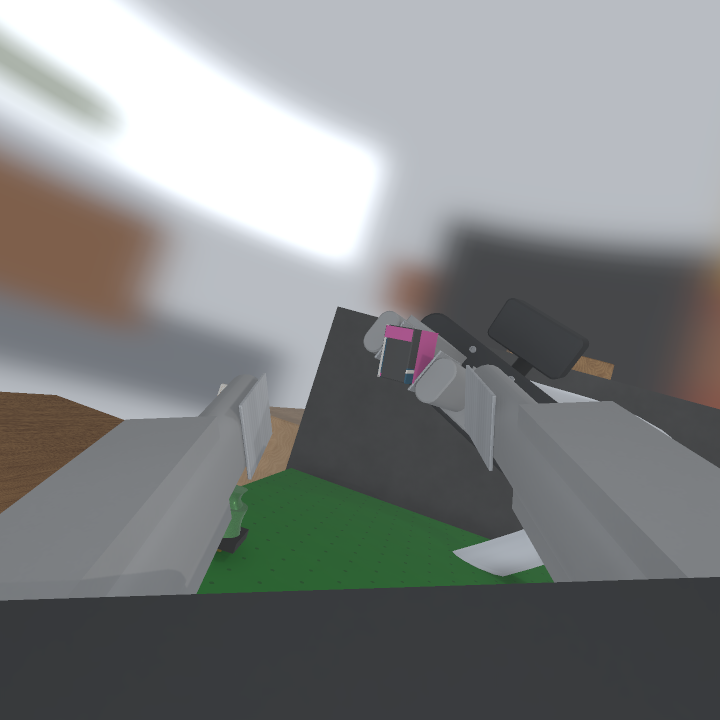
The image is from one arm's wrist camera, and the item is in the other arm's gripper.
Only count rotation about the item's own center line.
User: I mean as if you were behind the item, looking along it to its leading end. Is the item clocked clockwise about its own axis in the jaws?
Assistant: yes
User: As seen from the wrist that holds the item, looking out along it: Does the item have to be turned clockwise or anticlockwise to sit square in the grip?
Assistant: anticlockwise
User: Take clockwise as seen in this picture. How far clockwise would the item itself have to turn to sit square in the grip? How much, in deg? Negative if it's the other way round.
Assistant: 27
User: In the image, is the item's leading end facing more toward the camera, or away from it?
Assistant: toward
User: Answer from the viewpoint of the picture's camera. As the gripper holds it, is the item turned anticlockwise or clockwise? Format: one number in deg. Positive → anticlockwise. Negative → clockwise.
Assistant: 27
